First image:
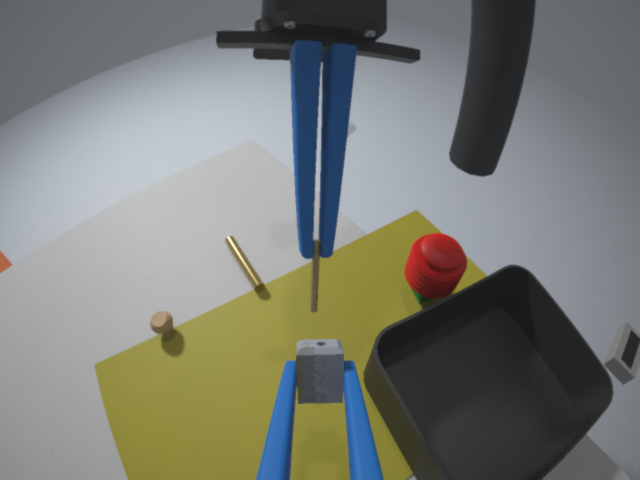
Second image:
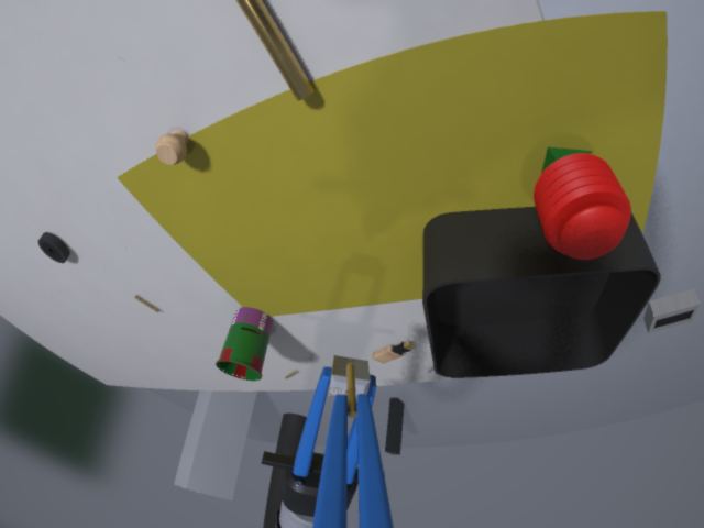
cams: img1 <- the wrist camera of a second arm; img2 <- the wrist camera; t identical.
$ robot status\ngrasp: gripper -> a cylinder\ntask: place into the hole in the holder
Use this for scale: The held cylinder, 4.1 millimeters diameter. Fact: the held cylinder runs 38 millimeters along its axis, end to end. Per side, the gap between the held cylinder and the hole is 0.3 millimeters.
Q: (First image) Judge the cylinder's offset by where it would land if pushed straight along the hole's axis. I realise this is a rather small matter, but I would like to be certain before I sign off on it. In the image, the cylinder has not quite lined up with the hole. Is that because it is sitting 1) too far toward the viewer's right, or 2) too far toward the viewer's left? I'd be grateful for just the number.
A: 2

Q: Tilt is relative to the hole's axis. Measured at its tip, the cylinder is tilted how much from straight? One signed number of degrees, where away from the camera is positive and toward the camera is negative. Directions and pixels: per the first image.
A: +8°

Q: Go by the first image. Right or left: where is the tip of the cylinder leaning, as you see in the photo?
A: left

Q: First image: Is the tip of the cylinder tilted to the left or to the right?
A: The tip is tilted to the left.

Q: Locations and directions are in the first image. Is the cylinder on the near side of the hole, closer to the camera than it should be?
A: No

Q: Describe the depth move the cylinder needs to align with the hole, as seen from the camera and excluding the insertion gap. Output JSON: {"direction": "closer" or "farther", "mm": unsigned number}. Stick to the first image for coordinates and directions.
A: {"direction": "closer", "mm": 20.4}
